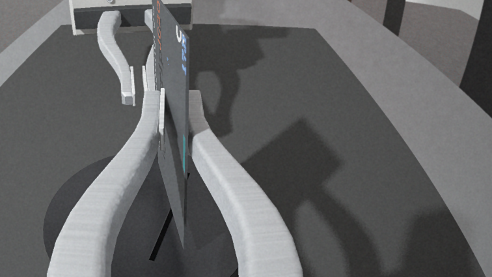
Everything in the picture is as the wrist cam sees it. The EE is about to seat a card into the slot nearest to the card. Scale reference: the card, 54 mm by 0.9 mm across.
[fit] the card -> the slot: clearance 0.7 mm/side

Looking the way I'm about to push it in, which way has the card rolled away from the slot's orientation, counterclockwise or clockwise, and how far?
Counterclockwise, 29°.
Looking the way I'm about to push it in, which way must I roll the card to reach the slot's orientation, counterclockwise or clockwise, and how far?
Clockwise, 29°.
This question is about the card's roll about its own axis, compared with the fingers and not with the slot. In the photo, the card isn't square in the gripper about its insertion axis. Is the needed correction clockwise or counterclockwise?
Clockwise
